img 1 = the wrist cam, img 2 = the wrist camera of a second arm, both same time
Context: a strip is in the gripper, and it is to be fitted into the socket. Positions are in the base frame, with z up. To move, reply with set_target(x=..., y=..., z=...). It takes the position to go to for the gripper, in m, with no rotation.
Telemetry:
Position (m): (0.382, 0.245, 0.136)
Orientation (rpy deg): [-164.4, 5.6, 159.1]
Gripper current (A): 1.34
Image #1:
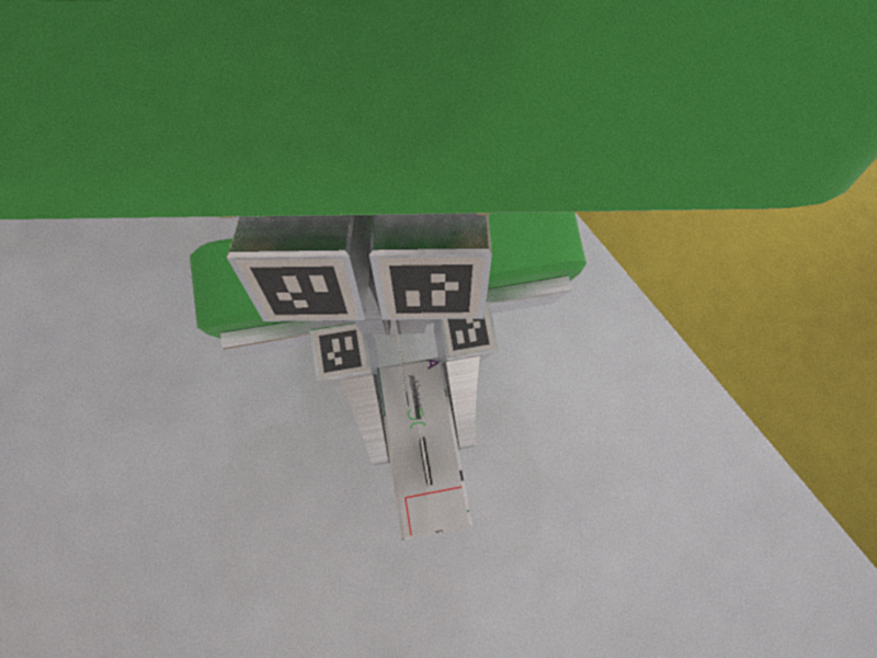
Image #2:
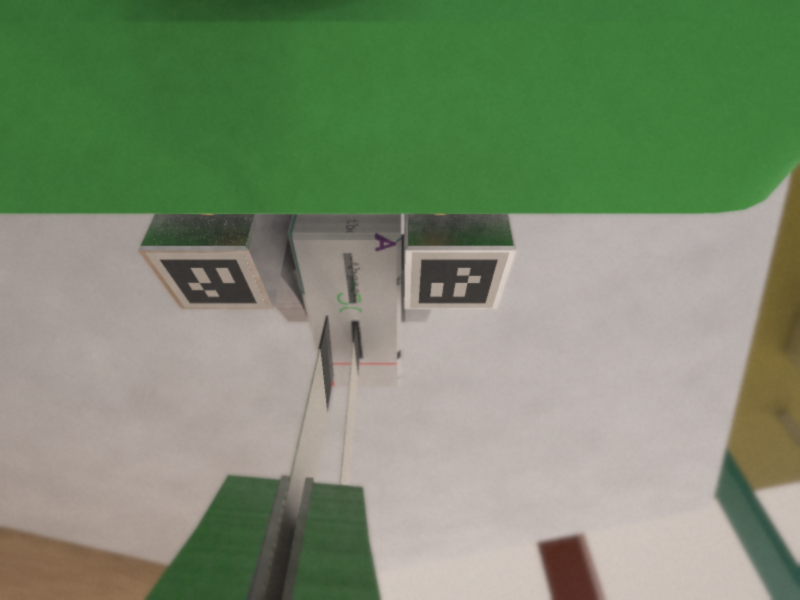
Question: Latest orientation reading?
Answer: [-164.4, 5.6, 159.1]
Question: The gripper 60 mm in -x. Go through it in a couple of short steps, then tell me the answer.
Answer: Now at (0.382, 0.245, 0.136)
Move by (-0.060, 0.000, 0.000)
x: 0.382 - 0.060 = 0.322
y: 0.245 + 0.000 = 0.245
z: 0.136 + 0.000 = 0.136
Answer: set_target(x=0.322, y=0.245, z=0.136)
